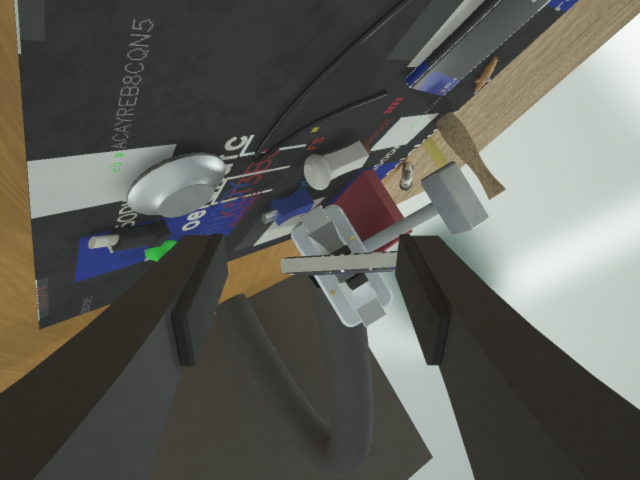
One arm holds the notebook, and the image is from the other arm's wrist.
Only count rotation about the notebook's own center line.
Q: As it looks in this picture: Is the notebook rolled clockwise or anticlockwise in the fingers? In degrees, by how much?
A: clockwise, 28 deg
